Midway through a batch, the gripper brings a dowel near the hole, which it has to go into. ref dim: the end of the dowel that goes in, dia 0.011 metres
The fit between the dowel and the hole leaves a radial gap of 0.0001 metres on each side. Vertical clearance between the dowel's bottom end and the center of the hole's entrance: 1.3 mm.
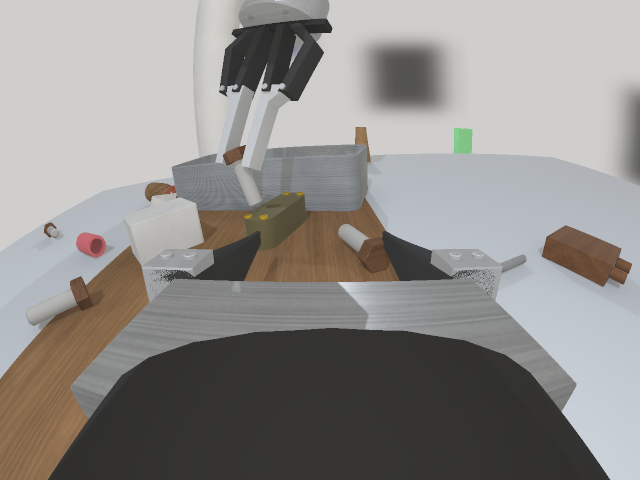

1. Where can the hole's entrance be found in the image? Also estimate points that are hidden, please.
(273, 205)

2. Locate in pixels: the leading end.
(256, 205)

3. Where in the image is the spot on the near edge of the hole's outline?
(273, 208)

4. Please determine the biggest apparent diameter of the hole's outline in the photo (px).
15 px

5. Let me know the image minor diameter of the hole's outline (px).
4 px

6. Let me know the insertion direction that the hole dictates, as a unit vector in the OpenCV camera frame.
[0.07, 0.91, 0.40]

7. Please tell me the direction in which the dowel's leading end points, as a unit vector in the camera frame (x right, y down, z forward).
[0.35, 0.90, 0.28]

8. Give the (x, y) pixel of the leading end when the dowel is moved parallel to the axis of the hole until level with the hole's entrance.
(257, 206)

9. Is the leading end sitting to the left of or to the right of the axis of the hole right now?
left

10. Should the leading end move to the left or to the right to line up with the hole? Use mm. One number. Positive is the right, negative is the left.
13

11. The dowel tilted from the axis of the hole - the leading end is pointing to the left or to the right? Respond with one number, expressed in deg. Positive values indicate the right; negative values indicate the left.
14.9

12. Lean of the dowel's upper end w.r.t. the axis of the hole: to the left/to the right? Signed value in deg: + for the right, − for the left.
-14.9

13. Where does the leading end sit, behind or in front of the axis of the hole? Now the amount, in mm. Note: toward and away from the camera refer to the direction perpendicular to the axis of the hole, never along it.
Unclear from this view: somewhere between 1 mm behind and 13 mm behind. I'd look again from closer, or from another side.
